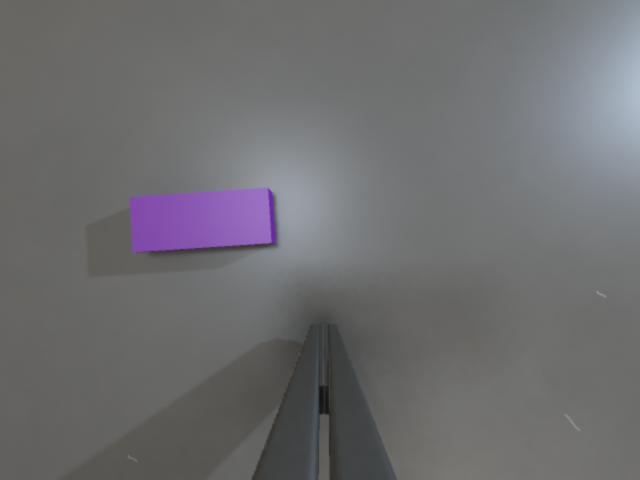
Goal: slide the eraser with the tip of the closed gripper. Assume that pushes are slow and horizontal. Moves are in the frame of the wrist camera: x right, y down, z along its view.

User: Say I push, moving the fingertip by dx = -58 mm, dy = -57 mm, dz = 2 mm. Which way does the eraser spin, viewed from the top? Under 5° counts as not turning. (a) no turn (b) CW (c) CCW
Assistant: c

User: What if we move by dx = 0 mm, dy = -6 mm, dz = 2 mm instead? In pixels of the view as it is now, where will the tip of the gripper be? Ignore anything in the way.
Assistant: [323, 320]

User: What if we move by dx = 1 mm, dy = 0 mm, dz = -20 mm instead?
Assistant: [328, 351]

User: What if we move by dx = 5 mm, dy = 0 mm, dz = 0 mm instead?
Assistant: [337, 336]
